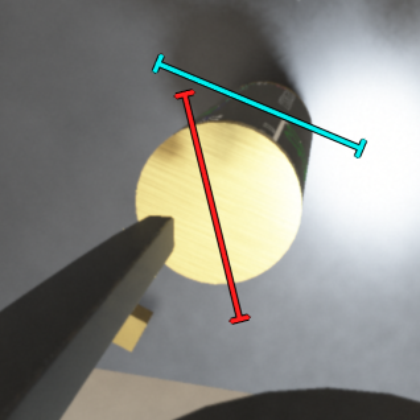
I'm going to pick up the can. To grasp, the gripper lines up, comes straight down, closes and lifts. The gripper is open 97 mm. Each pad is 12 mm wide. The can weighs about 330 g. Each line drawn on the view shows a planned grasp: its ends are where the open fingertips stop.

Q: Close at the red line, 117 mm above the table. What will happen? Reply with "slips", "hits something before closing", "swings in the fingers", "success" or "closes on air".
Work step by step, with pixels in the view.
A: Open fingertips: (184, 94) and (239, 319)
Way in: clear.
The fingers overlap it by 5 mm from their tips.
Width at the pads: 65 mm
Once gripped, the pads press on it head-on.
Weight: about 330 g
Center of mass: (246, 159), 5 mm horizontally from the middle of where it's gripped
The pads can hold that.
Answer: success
